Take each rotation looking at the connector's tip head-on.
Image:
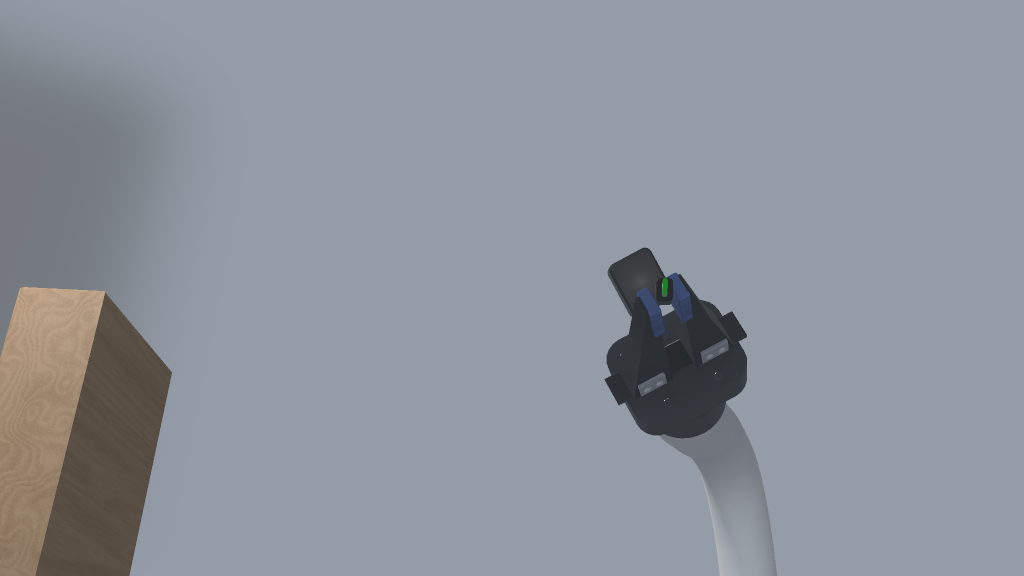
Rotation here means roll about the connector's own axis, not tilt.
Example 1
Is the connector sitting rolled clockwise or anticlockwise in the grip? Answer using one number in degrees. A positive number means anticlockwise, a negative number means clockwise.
-30
